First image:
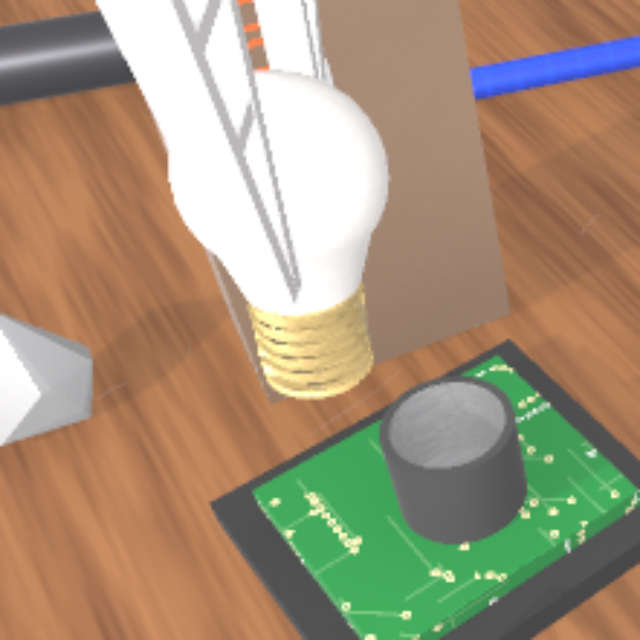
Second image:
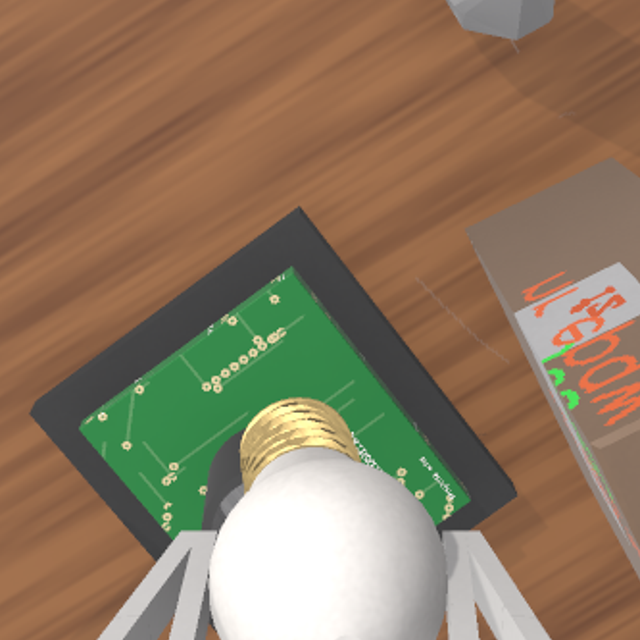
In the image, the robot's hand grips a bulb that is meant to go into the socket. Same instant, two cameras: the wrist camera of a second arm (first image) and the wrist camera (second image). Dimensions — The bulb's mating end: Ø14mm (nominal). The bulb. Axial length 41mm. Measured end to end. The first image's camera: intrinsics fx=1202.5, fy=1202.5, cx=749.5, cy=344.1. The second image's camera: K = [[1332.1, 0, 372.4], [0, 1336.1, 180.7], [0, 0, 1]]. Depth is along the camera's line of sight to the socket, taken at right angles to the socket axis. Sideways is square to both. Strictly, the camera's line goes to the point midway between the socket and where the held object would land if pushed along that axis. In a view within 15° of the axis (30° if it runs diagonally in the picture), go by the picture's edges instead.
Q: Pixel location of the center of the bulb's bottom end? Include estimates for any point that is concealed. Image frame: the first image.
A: (319, 366)
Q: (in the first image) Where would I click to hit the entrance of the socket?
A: (447, 423)
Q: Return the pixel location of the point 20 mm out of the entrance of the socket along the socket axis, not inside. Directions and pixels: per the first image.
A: (421, 316)
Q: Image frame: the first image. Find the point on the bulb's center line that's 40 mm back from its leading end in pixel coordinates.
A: (265, 88)
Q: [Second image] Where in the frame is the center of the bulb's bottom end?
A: (295, 448)
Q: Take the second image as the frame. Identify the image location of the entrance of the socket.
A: (272, 532)
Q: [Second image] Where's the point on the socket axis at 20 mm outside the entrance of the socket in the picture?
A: (271, 612)
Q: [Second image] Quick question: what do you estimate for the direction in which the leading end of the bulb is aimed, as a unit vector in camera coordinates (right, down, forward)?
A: [-0.17, -0.26, 0.95]
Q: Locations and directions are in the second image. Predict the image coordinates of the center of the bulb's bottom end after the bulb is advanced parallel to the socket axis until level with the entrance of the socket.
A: (294, 419)
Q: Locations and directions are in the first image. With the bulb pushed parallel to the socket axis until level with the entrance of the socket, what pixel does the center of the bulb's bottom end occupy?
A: (335, 414)
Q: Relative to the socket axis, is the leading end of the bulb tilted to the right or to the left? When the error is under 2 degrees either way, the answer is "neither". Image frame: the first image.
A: Left
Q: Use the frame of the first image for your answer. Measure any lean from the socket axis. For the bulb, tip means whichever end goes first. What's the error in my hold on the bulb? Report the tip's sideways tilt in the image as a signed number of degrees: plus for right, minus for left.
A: -5°
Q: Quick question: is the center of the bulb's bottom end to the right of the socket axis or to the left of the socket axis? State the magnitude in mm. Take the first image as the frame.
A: Left, 14 mm
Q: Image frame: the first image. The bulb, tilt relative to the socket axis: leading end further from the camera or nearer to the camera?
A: Nearer
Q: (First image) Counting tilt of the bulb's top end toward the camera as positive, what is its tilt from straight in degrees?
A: -4°
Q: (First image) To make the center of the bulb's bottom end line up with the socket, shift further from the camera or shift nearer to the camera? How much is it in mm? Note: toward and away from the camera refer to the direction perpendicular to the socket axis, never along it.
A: Nearer, 8 mm
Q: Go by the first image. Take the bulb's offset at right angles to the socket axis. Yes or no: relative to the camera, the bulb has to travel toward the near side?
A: Yes
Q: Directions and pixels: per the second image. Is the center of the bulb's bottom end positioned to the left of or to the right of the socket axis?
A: Right
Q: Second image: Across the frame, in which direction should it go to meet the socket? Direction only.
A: left
